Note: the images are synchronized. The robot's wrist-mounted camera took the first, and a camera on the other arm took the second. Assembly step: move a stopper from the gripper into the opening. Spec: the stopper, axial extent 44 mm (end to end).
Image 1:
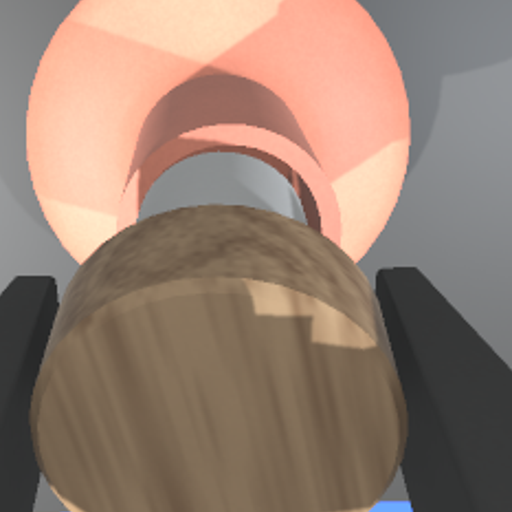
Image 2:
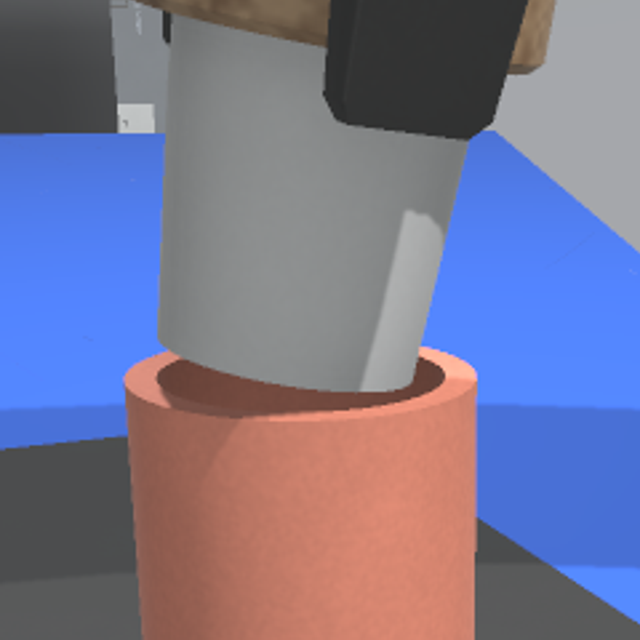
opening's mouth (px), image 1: (229, 235)
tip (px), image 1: (221, 228)
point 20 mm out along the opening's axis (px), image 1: (235, 290)
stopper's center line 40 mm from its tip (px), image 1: (218, 418)
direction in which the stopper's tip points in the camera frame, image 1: [0.01, -0.49, 0.87]
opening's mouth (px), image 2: (301, 375)
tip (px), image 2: (286, 356)
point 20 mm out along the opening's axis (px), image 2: (294, 148)
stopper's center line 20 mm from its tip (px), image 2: (317, 128)
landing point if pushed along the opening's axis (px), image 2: (286, 379)
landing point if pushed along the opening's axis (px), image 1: (221, 223)
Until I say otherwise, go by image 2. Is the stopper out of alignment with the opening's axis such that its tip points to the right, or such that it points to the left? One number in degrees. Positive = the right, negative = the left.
-10
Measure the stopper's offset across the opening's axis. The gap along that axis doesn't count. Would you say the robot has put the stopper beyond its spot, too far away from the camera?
No
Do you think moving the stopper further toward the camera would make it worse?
Yes
